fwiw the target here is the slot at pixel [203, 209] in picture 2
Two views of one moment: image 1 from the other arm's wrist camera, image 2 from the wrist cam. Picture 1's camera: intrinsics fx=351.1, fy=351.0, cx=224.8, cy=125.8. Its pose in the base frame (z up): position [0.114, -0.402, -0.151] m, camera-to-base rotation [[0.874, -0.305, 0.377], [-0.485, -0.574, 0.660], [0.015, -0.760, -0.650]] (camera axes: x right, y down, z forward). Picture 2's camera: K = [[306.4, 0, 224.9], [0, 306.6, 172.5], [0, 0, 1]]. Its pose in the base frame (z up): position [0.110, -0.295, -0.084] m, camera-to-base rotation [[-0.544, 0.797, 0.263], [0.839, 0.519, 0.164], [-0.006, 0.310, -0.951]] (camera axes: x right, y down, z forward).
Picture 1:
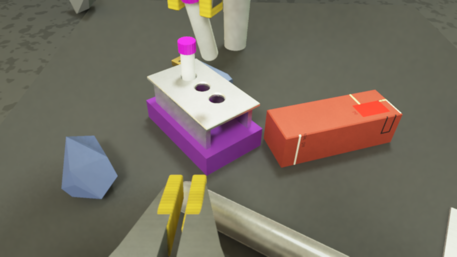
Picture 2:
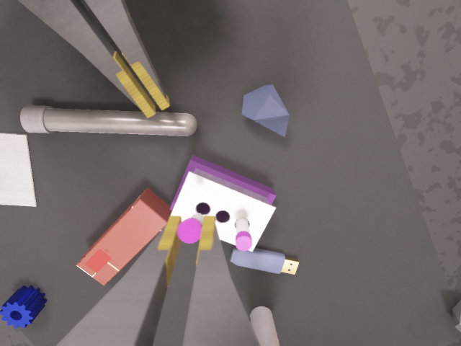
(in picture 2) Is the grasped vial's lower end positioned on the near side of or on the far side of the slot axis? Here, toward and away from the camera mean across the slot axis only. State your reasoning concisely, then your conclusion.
Picture 2: tip at [197, 220], slot at [203, 209]
Picture 1: tip at [210, 55], slot at [216, 97]
Let g be the gap along the axis, d the offset away from picture 2's camera, and s the offset to the right in picture 2
s ≈ -1.9 mm
In picture 2 it looks 6.4 mm out along the axis: 0.43 g + 0.9 d + 0.01 s = 6.4
In picture 1 it looks 20.6 mm out along the axis: 0.81 g + 0.45 d + 0.38 s = 20.6
Solving: g = 30.4 mm, d = -7.4 mm
=> Near side
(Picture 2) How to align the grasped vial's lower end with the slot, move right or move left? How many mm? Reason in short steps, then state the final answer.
Tip at [197, 220], slot at [203, 209]
Gap along the axis ≈ 30.3 mm
Pushed straight in, it lands at [202, 198]
Its miss has a component of 2.9 px left
Scale that way ≈ 1.56 px/mm
Offset = 2.9 / 1.56 = 1.9 mm
=> Right, 1.9 mm
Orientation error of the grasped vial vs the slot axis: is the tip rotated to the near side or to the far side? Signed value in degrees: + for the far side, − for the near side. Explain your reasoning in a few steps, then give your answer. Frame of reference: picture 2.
Tip at [197, 220]
30 mm back along its center line: [192, 227]
If it were straight, that would be at [191, 250]
The difference has a component of 20.6 px to the near side
At about 1.96 px/mm, that's 20.6 / 1.96 = 10.5 mm
Its back end leans asin(10.5 / 30) = 20° that way, so its tip points to the far side
=> 20
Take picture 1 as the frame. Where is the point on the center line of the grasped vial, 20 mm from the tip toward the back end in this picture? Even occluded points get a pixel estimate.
[200, 23]
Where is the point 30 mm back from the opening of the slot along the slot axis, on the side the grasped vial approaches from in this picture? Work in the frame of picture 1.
[216, 49]
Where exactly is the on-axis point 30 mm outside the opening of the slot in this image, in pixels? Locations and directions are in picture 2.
[199, 232]
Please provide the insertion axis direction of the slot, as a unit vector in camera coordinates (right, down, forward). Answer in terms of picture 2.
[0.01, -0.31, 0.95]
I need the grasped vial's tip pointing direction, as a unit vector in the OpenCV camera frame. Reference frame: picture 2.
[-0.01, 0.05, 1.00]
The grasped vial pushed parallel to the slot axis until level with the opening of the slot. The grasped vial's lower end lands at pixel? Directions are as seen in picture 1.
[210, 105]
